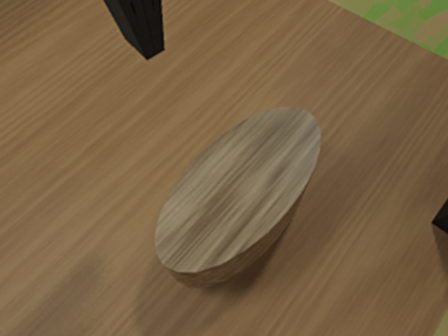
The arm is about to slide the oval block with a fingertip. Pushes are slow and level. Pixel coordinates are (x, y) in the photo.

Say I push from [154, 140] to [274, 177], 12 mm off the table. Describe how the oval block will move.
It slides, and turns clockwise by about 35° (seen from above).
